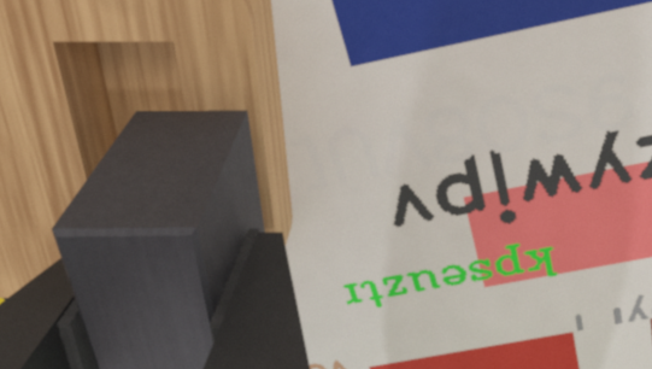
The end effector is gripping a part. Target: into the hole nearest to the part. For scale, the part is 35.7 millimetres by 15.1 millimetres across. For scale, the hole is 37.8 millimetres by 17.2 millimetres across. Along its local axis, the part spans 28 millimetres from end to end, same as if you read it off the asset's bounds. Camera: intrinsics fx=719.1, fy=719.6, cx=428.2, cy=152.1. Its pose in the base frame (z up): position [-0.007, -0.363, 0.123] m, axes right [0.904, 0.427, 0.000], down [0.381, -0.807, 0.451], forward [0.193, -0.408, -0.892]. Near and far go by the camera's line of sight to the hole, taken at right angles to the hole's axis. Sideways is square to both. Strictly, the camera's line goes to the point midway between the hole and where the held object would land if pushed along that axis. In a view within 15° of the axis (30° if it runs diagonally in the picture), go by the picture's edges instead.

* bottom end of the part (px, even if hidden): [212, 215]
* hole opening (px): [137, 159]
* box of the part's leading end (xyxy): [142, 112, 272, 302]
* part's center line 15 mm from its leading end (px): [185, 282]
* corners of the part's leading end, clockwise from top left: [142, 113], [244, 112], [272, 301], [185, 302]
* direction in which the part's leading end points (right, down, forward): [-0.02, -0.51, 0.86]
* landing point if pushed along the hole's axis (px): [224, 192]
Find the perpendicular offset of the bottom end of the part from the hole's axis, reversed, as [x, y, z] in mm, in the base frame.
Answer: [-13.9, -0.1, 0.0]
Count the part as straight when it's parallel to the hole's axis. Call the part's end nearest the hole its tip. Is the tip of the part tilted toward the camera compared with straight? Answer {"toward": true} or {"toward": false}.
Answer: {"toward": true}
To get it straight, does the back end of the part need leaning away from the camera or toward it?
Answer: Toward the camera
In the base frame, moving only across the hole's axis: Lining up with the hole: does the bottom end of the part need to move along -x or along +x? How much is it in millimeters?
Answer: 13.9 mm -x
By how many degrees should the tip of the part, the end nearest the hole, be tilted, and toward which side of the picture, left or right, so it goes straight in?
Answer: 3° to the right
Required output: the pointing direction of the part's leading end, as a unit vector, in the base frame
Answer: [-0.05, 0.05, -1.00]
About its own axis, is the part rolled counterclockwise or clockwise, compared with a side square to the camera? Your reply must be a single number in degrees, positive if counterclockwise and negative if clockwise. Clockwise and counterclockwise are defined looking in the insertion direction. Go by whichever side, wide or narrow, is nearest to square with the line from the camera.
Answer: 26
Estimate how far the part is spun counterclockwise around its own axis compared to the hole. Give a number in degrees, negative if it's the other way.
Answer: 0
